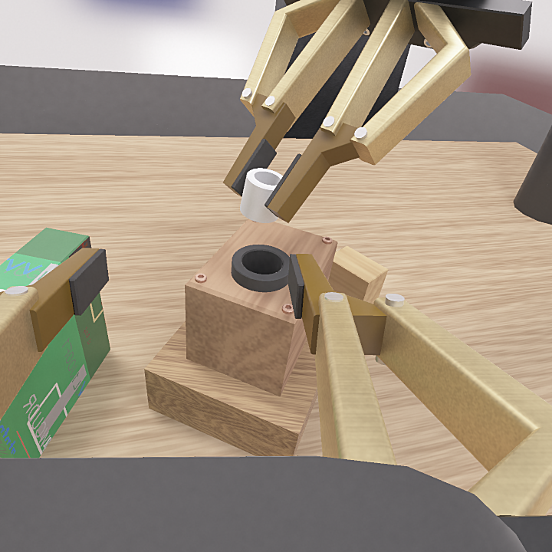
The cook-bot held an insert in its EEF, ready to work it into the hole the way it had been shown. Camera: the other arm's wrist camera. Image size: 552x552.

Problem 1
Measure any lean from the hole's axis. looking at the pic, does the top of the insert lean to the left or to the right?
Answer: right

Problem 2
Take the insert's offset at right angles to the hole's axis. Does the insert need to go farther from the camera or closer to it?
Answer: Farther from the camera, by 4.3 mm.

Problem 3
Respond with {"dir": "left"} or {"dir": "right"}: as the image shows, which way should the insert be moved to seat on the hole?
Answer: {"dir": "right"}
